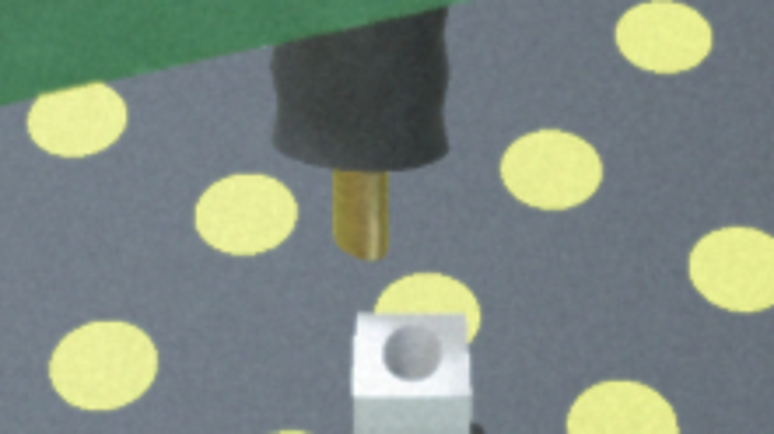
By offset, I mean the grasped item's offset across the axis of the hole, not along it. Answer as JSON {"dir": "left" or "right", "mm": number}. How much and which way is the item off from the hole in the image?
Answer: {"dir": "left", "mm": 3.6}
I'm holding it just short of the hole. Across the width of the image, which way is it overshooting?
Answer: To the left.
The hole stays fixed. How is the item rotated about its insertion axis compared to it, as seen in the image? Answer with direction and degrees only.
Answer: counterclockwise 22 degrees
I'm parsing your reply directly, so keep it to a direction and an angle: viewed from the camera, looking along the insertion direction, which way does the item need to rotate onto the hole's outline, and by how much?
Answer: clockwise 22°
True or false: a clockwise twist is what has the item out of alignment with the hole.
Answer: False
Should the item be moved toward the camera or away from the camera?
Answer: toward the camera
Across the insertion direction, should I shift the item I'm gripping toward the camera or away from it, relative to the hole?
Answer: I should shift it toward the camera.
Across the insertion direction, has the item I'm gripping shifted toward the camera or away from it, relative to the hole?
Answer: It has shifted away from the camera.
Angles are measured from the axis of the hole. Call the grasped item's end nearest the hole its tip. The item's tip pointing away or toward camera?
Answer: toward
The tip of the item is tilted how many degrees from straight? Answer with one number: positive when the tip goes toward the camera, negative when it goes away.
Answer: +6°
